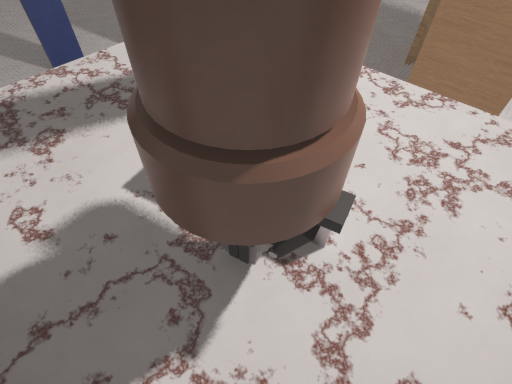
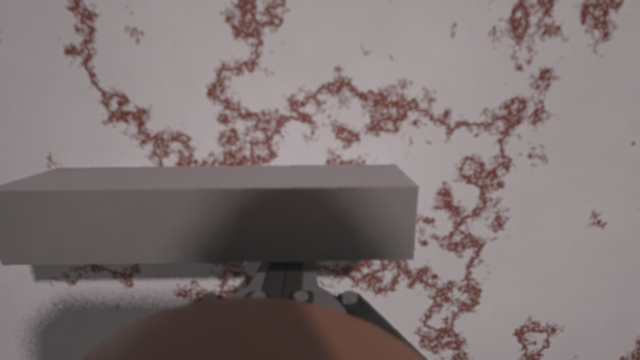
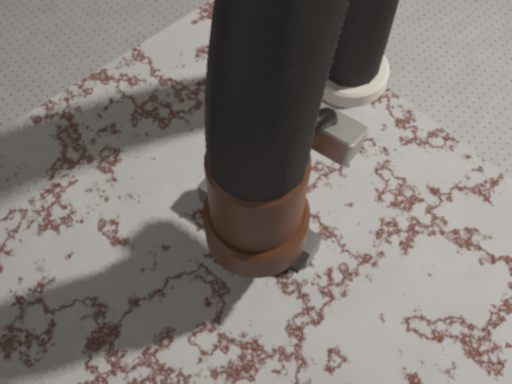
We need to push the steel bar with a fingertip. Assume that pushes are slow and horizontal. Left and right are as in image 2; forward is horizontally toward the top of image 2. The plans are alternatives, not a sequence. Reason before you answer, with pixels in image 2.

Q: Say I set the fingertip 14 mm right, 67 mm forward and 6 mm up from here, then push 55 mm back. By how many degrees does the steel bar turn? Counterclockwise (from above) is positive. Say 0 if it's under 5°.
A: Center of mass: (219, 209)
Path: (324, 112) to (324, 263)
Looking along the push, its line passes 36 mm left of the center of mass.
Pushing on the left turns it clockwise.
Answer: -40

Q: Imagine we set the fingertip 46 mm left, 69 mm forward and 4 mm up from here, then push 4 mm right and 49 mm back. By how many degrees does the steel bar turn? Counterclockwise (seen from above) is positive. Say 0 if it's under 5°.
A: Center of mass: (219, 209)
Path: (141, 105) to (170, 242)
Looking along the push, its line passes 22 mm right of the center of mass.
Pushing on the right turns it counterclockwise.
Answer: 32

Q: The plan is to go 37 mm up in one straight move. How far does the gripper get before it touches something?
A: Path of the gripper's tip: (288, 283) to (277, 356)
Height above the table: 4 mm to 42 mm
Nothing is in the way.
Answer: All the way

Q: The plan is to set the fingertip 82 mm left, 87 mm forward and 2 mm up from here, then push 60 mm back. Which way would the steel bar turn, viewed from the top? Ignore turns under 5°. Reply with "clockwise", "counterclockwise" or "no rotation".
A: Center of mass: (219, 209)
Path: (23, 47) to (63, 222)
Looking along the push, its line passes 60 mm right of the center of mass.
Pushing on the right turns it counterclockwise.
Answer: counterclockwise

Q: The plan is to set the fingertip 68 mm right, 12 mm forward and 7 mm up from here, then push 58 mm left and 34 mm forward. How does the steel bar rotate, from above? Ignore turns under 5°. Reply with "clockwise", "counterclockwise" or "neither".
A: Center of mass: (219, 209)
Path: (471, 265) to (313, 176)
Looking along the push, its line passes 25 mm right of the center of mass.
Pushing on the right turns it counterclockwise.
Answer: counterclockwise

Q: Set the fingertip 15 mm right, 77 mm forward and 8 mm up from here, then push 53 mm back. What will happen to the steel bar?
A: Center of mass: (219, 209)
Path: (327, 79) to (327, 234)
Looking along the push, its line passes 37 mm left of the center of mass.
Pushing on the left turns it clockwise.
Answer: It slides, and turns clockwise by about 30° (seen from above).
